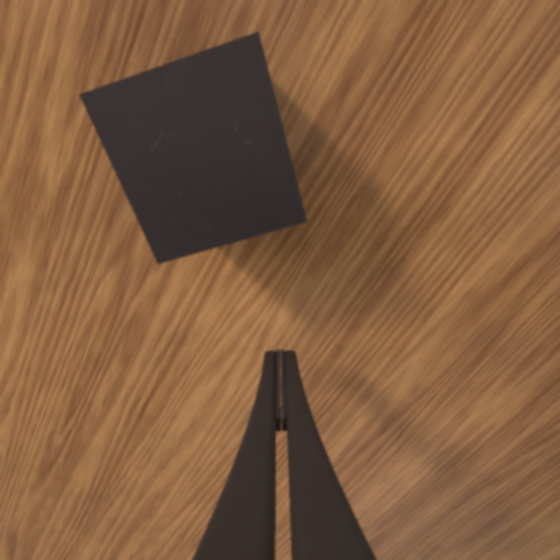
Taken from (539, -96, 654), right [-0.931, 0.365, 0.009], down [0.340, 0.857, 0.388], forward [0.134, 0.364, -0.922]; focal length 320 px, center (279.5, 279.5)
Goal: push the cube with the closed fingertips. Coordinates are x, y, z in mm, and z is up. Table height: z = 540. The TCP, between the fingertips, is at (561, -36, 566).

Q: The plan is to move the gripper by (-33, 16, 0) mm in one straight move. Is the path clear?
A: Yes.
